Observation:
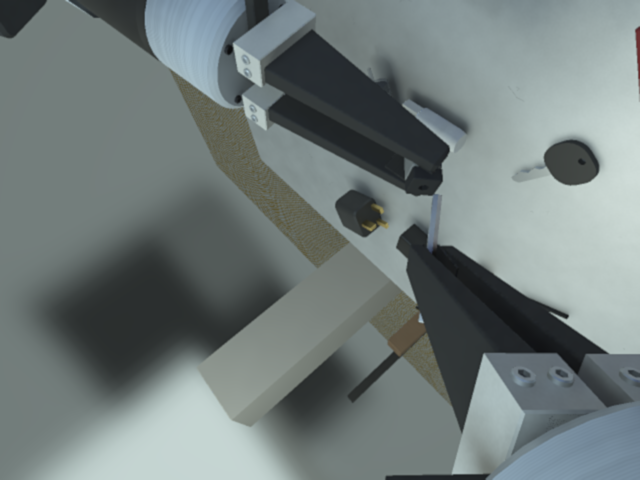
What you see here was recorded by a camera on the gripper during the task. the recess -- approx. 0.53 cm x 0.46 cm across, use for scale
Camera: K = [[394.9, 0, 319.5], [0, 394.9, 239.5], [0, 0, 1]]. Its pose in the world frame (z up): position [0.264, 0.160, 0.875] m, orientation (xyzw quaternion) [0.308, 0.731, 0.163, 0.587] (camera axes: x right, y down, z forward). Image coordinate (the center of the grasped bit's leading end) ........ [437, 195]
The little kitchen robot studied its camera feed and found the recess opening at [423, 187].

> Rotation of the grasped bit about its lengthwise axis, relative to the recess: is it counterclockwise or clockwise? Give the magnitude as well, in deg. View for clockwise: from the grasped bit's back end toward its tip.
Hard to tell from this view: somewhere between 31 degrees clockwise and 14 degrees counterclockwise. I'd look again from closer, or from another side.
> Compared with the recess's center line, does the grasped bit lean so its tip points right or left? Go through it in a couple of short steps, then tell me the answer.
Tip at [437, 195]
20 mm back along its center line: [433, 235]
If it were straight, that would be at [439, 233]
The difference has a component of 6.6 px left
At about 2.26 px/mm, that's 6.6 / 2.26 = 2.9 mm
Its back end leans asin(2.9 / 20) = 8° that way, so its tip points right
Answer: right
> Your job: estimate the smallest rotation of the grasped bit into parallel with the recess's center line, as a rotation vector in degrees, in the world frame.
[-5, -7, 7]
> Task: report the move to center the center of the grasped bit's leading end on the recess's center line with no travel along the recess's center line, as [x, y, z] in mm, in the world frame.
[0.7, -4.4, 4.6]
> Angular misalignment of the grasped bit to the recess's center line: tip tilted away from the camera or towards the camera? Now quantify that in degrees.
7 degrees towards
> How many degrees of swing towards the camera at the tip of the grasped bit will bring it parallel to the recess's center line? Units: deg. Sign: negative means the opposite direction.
-7
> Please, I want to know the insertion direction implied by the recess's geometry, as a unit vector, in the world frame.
[0.12, -0.71, -0.70]
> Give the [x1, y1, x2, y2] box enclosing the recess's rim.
[418, 185, 429, 190]
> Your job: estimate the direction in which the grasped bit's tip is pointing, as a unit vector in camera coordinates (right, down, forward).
[0.17, -0.96, 0.23]
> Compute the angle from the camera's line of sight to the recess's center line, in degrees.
60
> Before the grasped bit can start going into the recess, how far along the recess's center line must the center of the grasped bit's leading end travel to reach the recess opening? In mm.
3.7 mm
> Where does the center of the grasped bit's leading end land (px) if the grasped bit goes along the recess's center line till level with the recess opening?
[436, 188]
